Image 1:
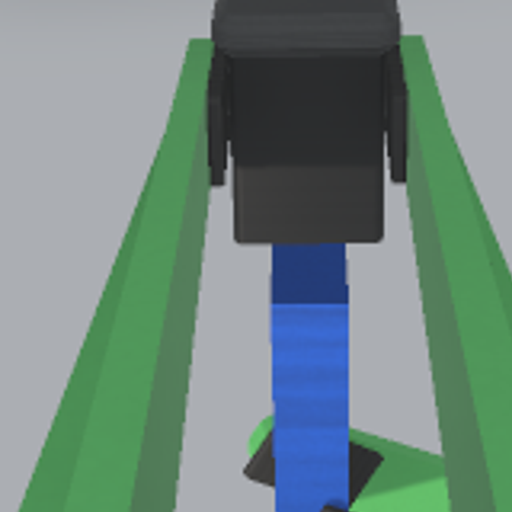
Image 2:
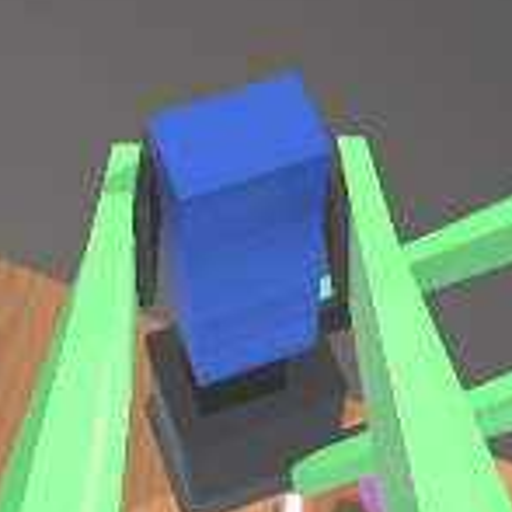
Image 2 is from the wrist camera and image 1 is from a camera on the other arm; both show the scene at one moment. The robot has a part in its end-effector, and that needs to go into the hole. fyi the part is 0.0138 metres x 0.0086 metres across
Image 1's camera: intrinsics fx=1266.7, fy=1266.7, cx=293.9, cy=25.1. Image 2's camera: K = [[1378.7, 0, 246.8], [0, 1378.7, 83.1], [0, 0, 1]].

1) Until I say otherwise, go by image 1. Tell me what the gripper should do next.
It's lined up and straight, so push it straight in.
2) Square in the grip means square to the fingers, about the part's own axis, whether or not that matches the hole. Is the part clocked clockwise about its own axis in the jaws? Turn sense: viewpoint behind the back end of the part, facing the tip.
no
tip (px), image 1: (309, 269)
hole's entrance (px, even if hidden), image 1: (308, 195)
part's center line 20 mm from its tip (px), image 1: (311, 413)
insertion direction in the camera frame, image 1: [-0.02, -0.93, -0.36]
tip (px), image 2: (244, 332)
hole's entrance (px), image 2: (245, 363)
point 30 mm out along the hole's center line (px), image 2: (242, 251)
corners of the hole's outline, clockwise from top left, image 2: (177, 350), (286, 312), (314, 377), (202, 418)
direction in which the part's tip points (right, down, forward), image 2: [0.01, 0.54, 0.84]
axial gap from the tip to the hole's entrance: 9.5 mm
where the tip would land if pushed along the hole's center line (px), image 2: (245, 363)
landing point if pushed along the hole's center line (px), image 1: (308, 195)
